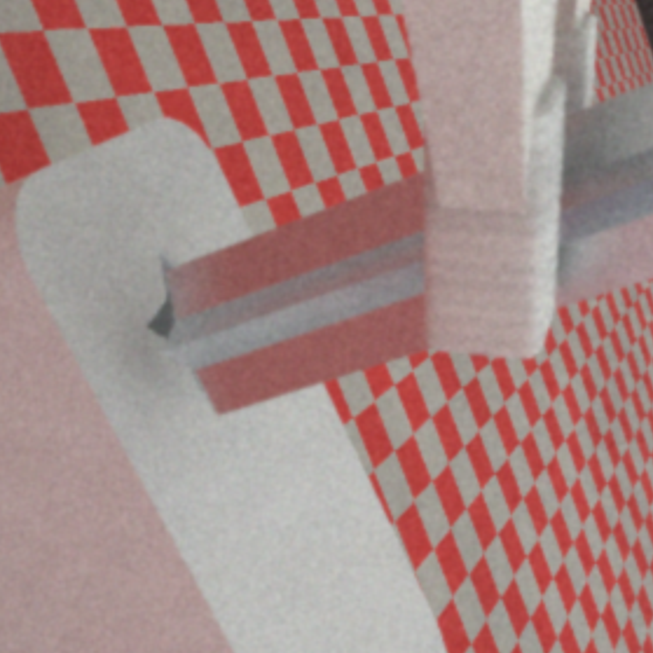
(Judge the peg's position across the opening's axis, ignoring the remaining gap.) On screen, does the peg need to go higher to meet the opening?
Yes
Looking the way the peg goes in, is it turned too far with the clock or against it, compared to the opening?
Against it
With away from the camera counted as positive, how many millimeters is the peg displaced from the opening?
-8.8 mm
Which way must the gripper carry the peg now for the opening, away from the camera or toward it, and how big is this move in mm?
Away from the camera, 8.8 mm.
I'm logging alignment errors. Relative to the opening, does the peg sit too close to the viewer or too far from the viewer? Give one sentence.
It sits too close to the viewer.
